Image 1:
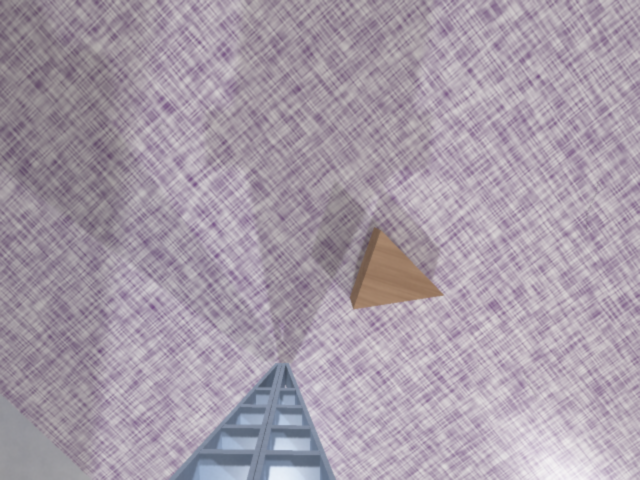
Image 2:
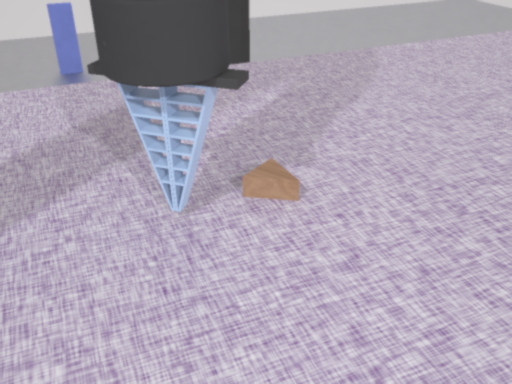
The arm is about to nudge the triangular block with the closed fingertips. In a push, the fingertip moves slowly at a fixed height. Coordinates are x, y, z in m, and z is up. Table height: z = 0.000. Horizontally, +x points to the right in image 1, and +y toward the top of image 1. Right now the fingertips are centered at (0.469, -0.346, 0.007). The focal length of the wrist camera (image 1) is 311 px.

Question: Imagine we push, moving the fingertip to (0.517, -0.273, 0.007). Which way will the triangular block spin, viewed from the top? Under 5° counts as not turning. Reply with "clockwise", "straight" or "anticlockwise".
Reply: clockwise
